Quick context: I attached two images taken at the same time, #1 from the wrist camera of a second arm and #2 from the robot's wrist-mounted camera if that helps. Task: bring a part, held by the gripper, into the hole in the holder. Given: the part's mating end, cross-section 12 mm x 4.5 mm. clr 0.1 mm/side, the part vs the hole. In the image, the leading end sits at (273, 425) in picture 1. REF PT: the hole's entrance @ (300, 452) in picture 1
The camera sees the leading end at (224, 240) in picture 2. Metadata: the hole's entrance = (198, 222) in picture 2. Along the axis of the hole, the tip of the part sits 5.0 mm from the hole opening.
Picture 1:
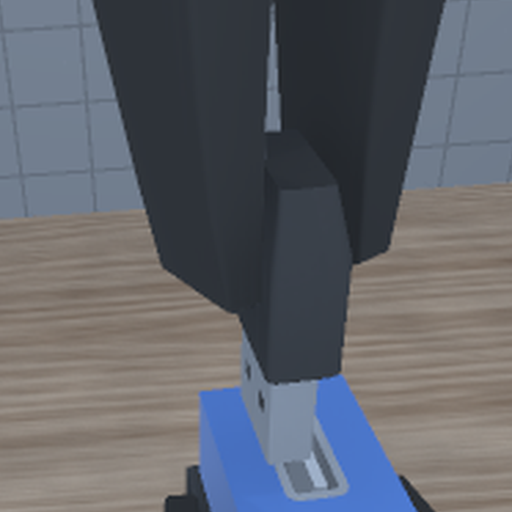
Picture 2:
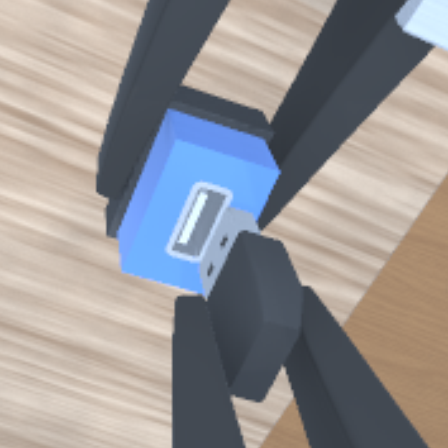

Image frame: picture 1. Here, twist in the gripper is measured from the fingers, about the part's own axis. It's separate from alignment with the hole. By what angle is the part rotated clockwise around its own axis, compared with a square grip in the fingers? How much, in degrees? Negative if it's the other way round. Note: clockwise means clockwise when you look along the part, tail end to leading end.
22.3
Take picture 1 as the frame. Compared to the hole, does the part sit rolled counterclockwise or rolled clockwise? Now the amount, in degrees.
0.0 degrees
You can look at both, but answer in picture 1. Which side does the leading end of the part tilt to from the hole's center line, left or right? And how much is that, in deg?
left, 0.1 degrees
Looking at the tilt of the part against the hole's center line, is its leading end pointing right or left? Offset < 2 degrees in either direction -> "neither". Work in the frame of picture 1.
neither
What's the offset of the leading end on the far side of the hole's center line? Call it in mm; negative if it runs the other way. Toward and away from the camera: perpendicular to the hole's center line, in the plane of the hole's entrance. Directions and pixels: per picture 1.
-1.7
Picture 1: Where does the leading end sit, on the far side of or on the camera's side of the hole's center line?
camera's side
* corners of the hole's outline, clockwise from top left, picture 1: (265, 419), (305, 414), (340, 488), (295, 494)
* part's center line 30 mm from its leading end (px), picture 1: (289, 159)
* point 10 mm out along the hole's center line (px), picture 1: (306, 380)
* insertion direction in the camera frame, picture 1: [0.05, 0.80, 0.59]
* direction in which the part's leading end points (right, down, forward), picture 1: [0.05, 0.80, 0.59]
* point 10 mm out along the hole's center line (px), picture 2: (207, 255)
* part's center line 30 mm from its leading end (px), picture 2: (263, 362)
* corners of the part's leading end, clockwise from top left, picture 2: (226, 204), (253, 212), (223, 275), (197, 268)
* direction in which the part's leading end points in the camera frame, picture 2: [-0.04, -0.44, 0.90]
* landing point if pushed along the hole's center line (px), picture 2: (219, 225)
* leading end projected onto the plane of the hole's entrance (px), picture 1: (271, 460)
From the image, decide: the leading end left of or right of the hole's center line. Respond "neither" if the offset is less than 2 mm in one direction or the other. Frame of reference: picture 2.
right
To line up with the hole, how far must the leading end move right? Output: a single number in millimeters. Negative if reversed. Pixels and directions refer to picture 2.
-3.1
